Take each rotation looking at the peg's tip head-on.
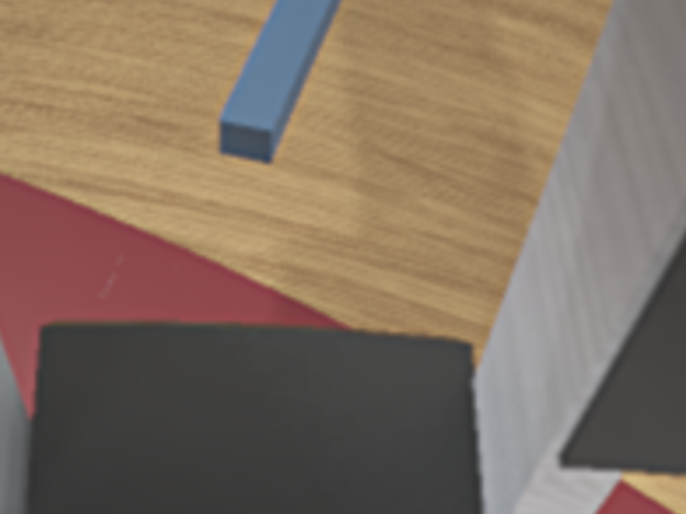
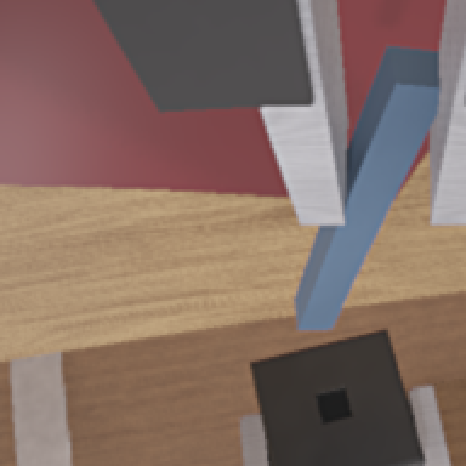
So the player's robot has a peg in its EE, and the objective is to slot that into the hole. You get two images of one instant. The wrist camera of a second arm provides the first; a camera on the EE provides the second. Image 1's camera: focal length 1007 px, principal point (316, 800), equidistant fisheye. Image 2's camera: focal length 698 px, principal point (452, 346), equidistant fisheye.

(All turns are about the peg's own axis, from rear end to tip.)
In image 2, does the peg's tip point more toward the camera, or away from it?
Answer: Away
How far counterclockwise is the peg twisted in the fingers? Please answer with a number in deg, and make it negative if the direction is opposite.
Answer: -10
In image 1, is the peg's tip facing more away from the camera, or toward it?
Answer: Toward
